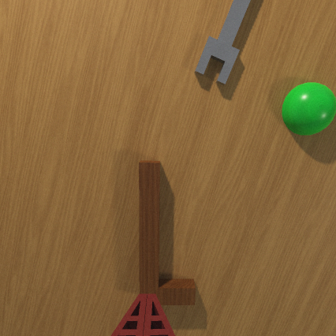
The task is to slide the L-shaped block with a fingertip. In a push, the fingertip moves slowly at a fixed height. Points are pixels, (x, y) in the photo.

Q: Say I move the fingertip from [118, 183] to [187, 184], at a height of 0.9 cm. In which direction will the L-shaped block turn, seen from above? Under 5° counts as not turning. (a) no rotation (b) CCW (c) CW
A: c
